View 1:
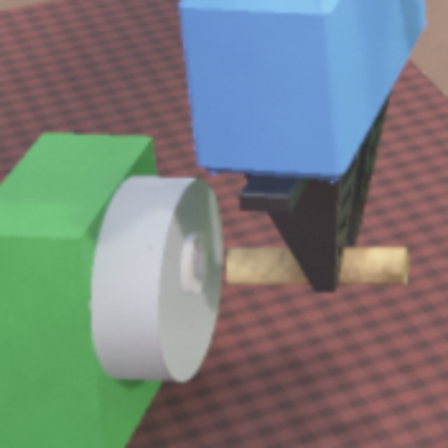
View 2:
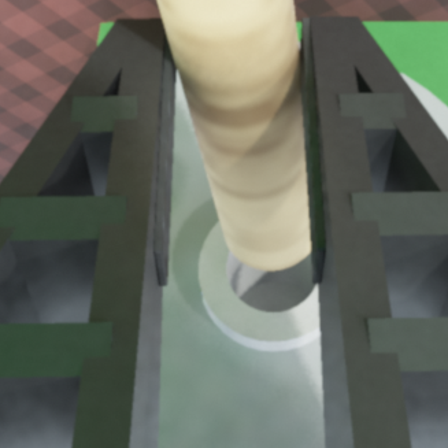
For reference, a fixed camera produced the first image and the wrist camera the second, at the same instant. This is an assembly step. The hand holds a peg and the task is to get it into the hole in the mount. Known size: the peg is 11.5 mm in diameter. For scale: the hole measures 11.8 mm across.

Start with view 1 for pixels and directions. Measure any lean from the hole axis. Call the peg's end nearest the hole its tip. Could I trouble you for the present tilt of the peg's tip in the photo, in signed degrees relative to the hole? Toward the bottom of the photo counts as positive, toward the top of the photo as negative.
+2°

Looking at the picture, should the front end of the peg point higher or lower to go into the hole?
higher

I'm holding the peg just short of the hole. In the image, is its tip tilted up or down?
Down

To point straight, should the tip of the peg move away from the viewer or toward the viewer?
away

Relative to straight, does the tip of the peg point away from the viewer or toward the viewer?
toward

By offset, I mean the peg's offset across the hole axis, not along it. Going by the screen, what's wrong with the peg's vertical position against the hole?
It's low
